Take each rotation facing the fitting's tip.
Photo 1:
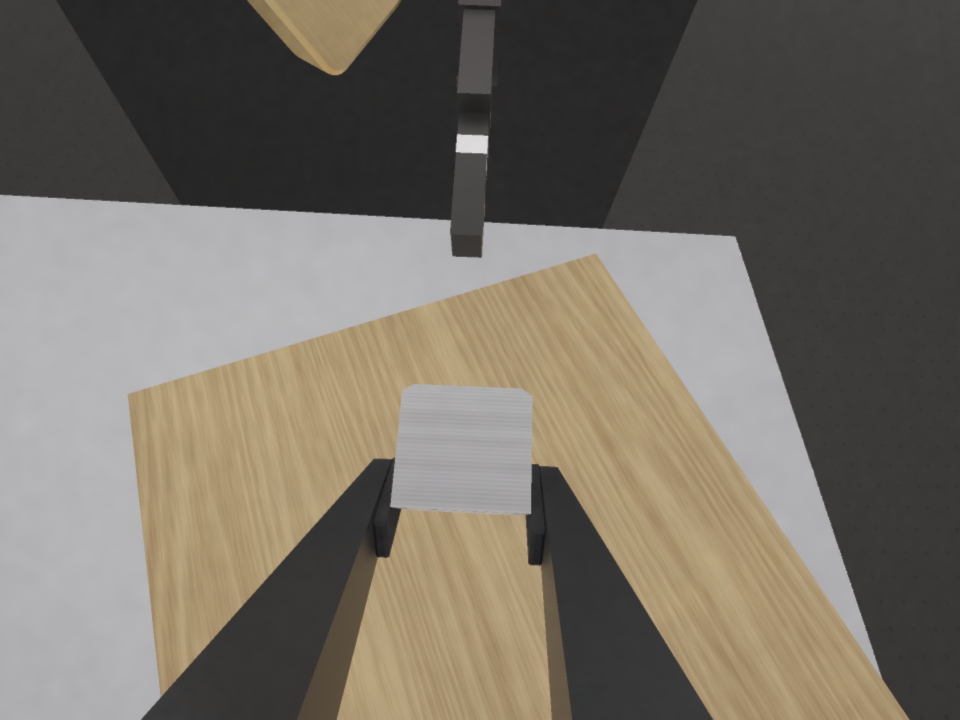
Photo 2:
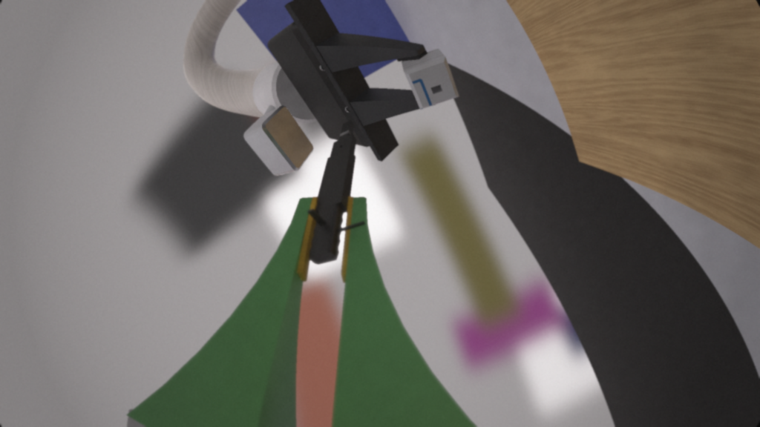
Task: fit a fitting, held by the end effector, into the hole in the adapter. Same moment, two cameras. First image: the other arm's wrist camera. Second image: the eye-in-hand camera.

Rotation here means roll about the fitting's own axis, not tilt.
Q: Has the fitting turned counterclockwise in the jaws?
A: no
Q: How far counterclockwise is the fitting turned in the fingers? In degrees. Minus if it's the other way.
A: -26
